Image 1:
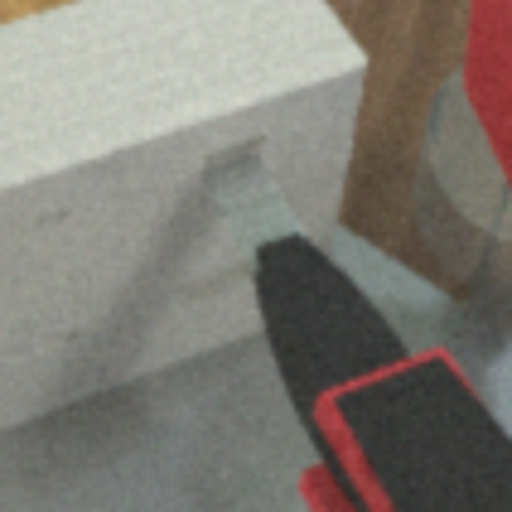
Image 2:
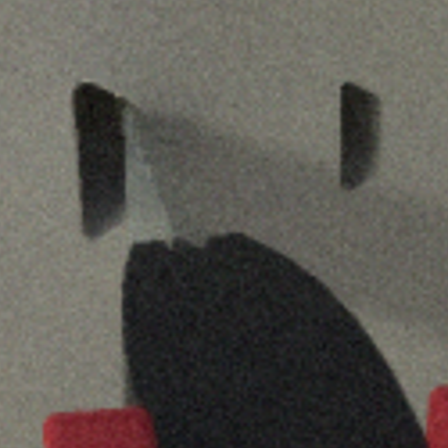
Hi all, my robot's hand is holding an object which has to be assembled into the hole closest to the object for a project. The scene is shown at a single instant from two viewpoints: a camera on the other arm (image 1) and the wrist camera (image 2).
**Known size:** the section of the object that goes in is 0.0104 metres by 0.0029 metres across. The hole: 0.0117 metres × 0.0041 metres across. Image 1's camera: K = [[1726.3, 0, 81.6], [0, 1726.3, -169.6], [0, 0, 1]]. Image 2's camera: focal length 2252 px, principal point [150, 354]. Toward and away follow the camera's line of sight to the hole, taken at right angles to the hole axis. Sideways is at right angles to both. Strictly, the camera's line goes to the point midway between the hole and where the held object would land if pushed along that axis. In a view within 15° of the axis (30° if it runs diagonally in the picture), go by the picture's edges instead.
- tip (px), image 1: [226, 167]
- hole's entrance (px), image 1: [232, 154]
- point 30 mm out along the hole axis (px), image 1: [327, 306]
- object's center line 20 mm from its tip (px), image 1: [285, 269]
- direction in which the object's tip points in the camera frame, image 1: [-0.39, -0.64, 0.67]
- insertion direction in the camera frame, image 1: [-0.40, -0.61, 0.69]
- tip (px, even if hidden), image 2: [145, 171]
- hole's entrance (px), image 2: [109, 161]
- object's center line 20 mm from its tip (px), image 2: [197, 314]
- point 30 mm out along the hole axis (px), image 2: [165, 384]
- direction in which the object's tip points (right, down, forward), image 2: [-0.16, -0.50, 0.85]
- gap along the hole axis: 0 mm
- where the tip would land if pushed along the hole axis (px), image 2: [145, 170]
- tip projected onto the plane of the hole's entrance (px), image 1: [226, 166]
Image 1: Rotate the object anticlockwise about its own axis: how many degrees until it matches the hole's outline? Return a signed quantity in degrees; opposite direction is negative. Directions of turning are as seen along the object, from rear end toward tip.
2
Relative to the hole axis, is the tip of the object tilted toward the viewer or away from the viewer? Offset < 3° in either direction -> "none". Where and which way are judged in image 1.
none
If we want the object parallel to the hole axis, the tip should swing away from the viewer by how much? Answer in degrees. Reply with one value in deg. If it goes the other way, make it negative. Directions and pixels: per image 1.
2
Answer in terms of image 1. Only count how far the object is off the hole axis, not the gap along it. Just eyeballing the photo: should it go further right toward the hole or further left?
It should go further right.
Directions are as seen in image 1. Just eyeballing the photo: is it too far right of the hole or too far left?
It's too far left.
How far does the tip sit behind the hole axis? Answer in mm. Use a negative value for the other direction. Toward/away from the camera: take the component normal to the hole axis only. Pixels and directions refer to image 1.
2
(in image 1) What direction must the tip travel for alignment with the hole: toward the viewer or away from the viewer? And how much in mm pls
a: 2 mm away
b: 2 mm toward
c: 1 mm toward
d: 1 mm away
b
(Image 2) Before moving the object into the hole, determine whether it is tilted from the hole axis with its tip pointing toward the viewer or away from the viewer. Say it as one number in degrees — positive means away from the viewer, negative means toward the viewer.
-1
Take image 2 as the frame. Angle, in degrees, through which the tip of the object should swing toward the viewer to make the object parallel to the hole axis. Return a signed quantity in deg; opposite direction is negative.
-1
